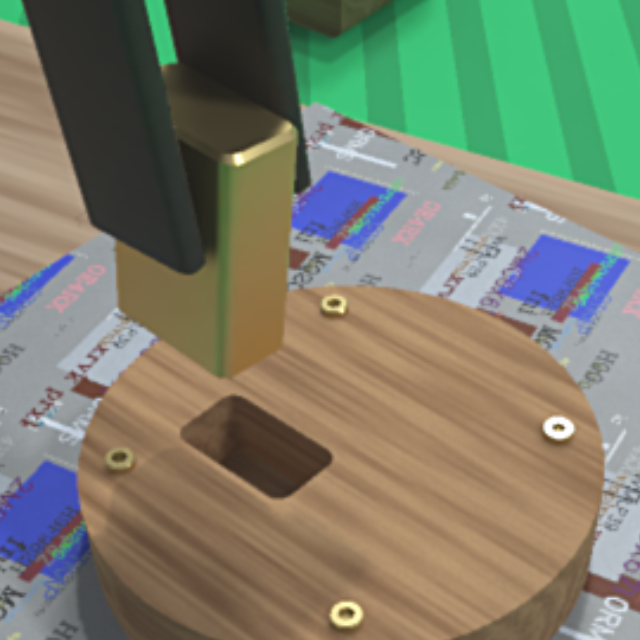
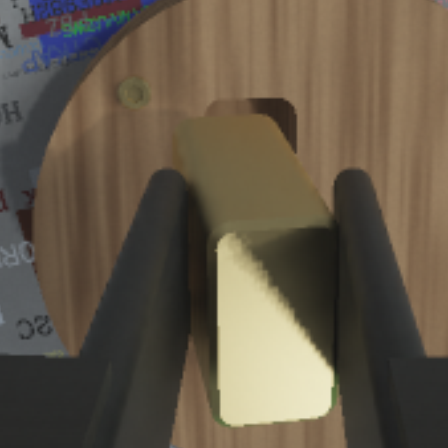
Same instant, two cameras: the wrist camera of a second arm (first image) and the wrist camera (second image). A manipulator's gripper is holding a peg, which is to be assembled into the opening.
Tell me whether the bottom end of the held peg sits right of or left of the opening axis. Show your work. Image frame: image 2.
Leading end at [225, 202], opening at [250, 176]
Gap along the axis ≈ 27.3 mm
Pushed straight in, it lands at [220, 149]
Its miss has a component of 26.6 px left
Scale that way ≈ 5.91 px/mm
Offset = 26.6 / 5.91 = 4.5 mm
Answer: Left
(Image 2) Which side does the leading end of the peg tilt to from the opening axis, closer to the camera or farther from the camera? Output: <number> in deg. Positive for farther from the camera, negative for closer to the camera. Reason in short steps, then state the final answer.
Leading end at [225, 202]
30 mm back along its center line: [262, 294]
If it were straight, that would be at [234, 283]
The difference has a component of 15.9 px farther from the camera
At about 7.62 px/mm, that's 15.9 / 7.62 = 2.1 mm
Its rear end leans asin(2.1 / 30) = 4° that way, so its leading end points closer to the camera
Answer: -4
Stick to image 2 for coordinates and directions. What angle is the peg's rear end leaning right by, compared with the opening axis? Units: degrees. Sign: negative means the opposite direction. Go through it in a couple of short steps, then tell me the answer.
Leading end at [225, 202]
30 mm back along its center line: [262, 294]
If it were straight, that would be at [234, 283]
The difference has a component of 25.9 px right
At about 8.37 px/mm, that's 25.9 / 8.37 = 3.1 mm
Its rear end leans asin(3.1 / 30) = 6° that way, so its leading end points left
Answer: 6
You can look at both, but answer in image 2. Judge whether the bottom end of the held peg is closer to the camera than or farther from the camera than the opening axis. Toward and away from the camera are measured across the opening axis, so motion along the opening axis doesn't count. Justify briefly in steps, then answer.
Image 2: leading end at [225, 202], opening at [250, 176]
Image 1: leading end at [199, 328], opening at [255, 445]
Let g be the gap along the axis, d the offset away from image 2's camera, and s the offset to the right in image 2
s ≈ -4.5 mm
In image 2 it looks 3.0 mm out along the axis: 0.31 g + 0.95 d + 0.04 s = 3.0
In image 1 it looks 19.9 mm out along the axis: 0.72 g - 0.46 d + 0.52 s = 19.9
Solving: g = 27.3 mm, d = -5.6 mm
Answer: Closer
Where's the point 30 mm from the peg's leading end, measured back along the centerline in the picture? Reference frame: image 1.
[201, 163]
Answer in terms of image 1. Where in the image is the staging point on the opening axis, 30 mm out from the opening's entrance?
[241, 312]
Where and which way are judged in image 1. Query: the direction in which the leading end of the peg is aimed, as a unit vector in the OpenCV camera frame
[-0.08, 0.67, 0.74]
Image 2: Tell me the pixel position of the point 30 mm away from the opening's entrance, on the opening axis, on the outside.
[262, 238]
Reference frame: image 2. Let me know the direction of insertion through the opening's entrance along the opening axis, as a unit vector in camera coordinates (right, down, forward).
[-0.09, -0.20, 0.98]
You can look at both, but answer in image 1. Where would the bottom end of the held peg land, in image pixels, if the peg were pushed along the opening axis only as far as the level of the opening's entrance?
[216, 448]
